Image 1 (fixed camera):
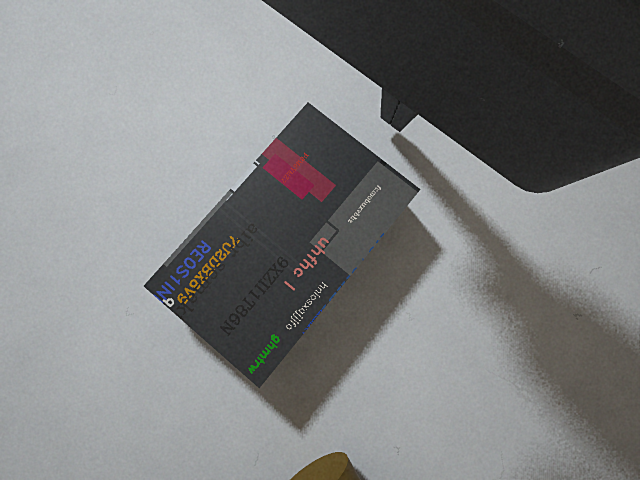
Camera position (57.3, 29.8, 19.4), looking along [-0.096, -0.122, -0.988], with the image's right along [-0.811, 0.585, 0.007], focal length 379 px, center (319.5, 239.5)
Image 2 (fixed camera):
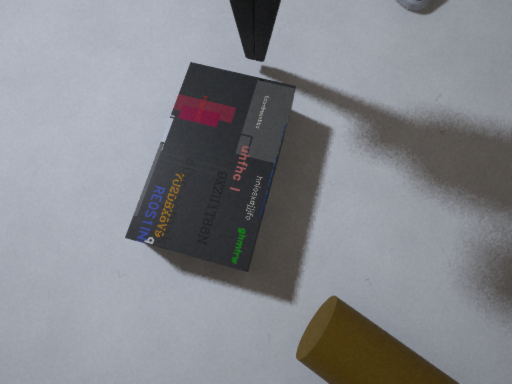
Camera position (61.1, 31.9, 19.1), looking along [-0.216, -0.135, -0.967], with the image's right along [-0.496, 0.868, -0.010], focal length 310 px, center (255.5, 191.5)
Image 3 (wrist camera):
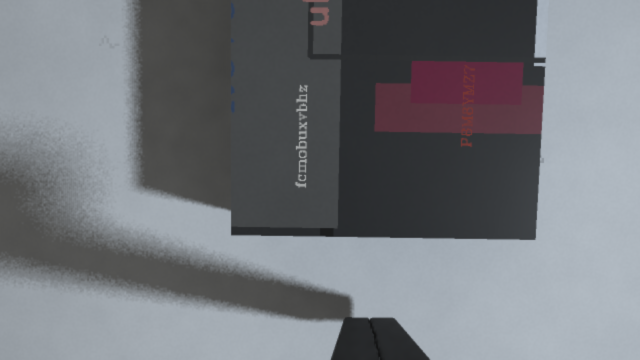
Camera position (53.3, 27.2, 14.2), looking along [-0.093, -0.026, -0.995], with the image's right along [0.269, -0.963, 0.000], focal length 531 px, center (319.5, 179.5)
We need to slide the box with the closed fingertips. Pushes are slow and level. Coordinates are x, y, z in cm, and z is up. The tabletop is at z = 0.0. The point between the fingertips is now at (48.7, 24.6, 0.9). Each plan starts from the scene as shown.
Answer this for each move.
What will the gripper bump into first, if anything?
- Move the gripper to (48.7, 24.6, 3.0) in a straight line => Nothing
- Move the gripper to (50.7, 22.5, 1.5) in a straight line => Nothing
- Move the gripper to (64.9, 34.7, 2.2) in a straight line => The box
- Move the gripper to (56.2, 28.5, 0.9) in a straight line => The box
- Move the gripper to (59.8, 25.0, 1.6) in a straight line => The box
